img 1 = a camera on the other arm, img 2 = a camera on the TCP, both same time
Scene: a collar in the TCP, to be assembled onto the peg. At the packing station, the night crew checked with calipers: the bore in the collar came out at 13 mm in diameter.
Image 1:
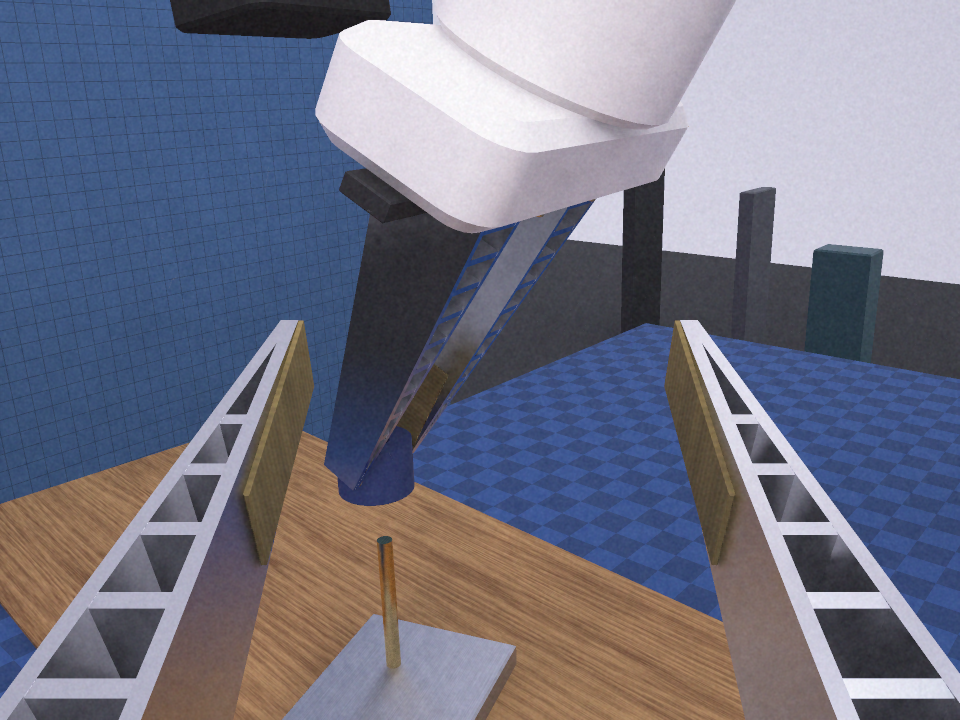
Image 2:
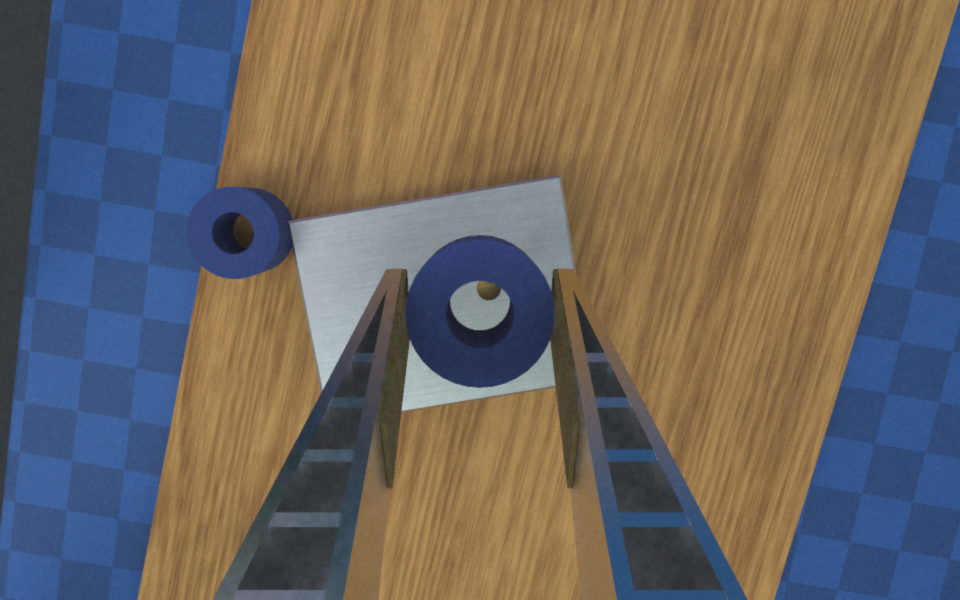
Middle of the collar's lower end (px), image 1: (376, 488)
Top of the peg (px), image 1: (384, 539)
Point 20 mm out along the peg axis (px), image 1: (381, 493)
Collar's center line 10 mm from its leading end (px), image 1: (375, 464)
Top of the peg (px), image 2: (488, 288)
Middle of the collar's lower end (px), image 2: (479, 300)
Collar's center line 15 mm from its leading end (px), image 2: (479, 310)
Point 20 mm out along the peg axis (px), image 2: (489, 298)
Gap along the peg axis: 23.2 mm
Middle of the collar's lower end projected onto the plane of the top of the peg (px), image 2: (479, 288)
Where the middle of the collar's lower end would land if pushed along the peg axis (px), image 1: (381, 542)

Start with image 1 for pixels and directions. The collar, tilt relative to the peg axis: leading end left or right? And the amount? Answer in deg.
0°

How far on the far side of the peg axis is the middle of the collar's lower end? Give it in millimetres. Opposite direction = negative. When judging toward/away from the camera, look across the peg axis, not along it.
-1.7

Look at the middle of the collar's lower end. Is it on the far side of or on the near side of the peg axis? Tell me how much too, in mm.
1.7 mm to the near side

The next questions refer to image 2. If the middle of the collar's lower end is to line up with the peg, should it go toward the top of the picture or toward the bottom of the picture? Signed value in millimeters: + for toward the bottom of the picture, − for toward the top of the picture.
0.0
